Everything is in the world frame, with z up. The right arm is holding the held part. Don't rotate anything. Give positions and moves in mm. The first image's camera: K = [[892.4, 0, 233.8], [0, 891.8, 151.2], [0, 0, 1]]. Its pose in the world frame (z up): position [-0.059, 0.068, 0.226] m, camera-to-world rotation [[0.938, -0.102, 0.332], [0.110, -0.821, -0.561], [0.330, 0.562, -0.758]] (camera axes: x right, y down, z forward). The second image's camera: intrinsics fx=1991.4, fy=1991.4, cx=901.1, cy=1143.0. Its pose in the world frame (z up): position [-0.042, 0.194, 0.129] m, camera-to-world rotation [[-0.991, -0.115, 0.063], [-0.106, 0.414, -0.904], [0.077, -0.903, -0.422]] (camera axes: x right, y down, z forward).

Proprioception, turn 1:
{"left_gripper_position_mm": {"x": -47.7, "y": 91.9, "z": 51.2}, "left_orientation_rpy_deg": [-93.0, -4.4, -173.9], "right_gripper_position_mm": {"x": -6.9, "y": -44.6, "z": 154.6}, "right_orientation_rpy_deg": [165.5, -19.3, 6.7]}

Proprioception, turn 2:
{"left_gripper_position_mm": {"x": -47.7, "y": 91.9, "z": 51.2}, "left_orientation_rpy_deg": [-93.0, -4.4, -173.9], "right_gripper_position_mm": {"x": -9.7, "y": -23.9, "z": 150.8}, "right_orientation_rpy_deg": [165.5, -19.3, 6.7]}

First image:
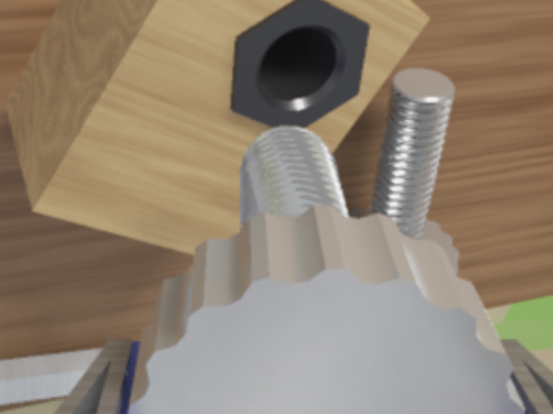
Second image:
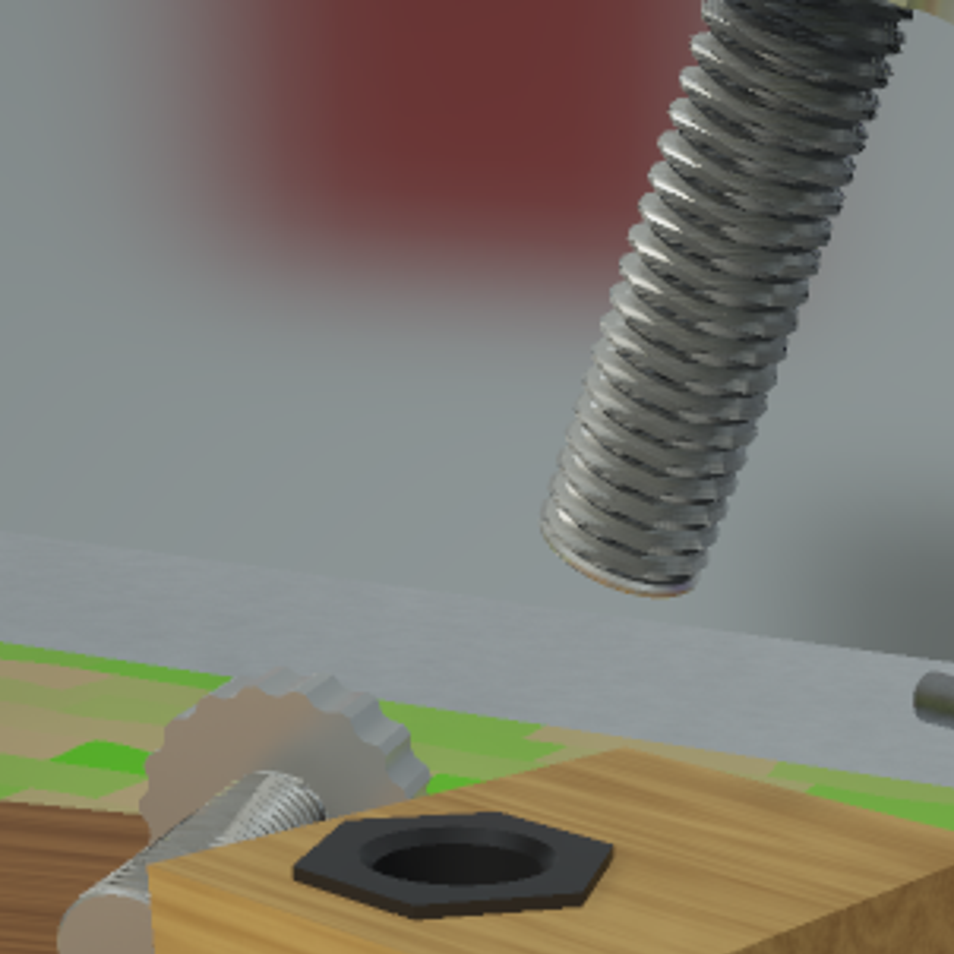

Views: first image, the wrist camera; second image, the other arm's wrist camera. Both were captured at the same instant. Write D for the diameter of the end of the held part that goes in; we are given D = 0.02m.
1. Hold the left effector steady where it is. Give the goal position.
{"x": -47.7, "y": 91.9, "z": 51.2}
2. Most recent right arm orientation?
[165.5, -19.3, 6.7]
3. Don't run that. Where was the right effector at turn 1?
{"x": -6.9, "y": -44.6, "z": 154.6}
